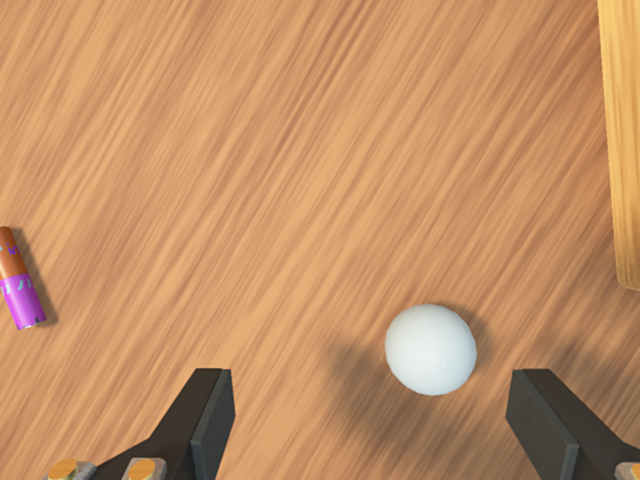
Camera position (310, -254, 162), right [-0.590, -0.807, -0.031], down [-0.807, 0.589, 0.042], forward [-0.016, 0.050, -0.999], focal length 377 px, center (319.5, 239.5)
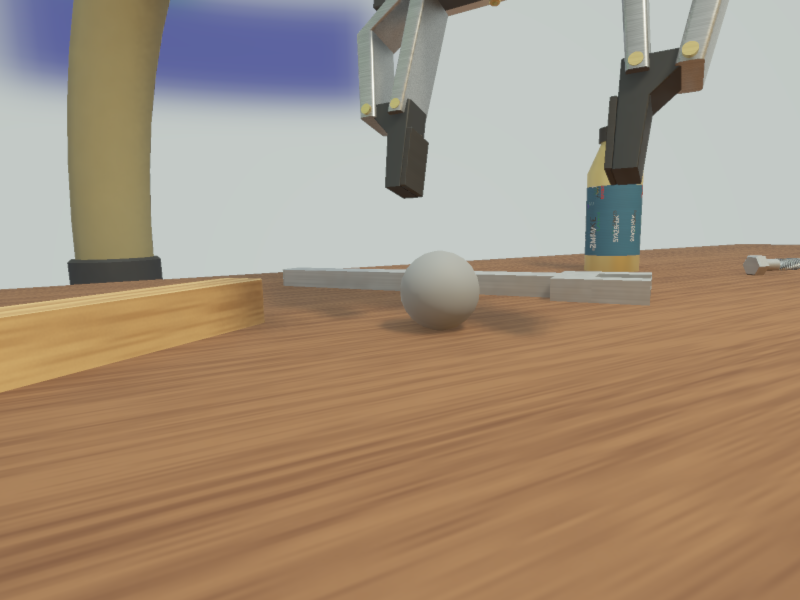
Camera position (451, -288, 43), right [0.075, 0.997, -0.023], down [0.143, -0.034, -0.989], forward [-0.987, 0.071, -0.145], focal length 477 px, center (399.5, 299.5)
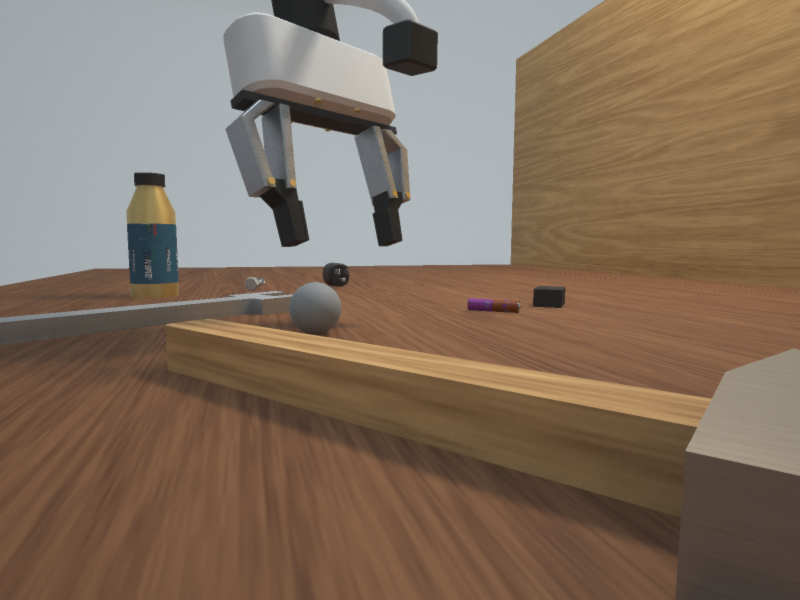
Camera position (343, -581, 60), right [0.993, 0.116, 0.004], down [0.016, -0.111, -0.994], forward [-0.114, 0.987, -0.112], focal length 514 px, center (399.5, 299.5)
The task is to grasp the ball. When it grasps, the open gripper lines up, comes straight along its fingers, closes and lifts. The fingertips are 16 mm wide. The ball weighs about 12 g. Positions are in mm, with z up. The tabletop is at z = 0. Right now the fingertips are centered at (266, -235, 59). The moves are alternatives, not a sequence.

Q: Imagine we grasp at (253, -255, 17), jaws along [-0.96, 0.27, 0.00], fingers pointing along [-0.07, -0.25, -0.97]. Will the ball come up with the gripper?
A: Yes

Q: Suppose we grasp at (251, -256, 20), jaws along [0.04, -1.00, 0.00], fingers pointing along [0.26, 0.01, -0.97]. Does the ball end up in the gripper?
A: Yes.

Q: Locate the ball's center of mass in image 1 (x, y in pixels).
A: (429, 348)

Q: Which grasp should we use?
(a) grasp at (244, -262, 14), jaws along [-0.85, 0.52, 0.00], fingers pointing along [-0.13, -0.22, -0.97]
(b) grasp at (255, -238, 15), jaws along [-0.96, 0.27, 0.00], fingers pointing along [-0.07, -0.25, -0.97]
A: (a)

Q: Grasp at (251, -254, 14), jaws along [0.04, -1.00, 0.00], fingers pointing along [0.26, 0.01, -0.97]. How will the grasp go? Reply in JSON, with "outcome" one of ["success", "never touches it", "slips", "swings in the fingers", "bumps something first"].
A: {"outcome": "success"}

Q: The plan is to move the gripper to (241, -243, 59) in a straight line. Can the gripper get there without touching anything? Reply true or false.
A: true

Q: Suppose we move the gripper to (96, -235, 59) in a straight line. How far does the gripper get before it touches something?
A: All the way

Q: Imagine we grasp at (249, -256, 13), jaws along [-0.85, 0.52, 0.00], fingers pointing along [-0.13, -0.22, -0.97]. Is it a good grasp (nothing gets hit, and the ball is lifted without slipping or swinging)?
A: Yes.

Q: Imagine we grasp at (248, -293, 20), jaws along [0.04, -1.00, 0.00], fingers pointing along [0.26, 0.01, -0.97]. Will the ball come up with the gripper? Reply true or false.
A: false

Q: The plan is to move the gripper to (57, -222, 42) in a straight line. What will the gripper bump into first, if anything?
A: Nothing

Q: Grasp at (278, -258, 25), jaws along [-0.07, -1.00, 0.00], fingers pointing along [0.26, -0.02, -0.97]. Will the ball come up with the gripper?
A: No

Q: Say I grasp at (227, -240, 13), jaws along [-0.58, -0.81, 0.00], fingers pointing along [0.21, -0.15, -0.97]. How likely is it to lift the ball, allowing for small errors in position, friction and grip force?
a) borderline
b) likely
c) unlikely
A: c

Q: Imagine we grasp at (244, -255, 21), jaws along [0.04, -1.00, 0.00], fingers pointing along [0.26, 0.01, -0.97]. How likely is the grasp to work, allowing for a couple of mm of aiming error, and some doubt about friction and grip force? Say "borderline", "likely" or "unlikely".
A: borderline

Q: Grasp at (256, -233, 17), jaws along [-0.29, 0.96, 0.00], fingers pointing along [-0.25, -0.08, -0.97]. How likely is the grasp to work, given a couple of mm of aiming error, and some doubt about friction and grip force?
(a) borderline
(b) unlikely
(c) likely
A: b

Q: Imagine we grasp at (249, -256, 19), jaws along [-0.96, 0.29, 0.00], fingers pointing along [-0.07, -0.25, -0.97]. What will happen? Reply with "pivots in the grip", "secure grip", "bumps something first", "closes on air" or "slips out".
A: secure grip
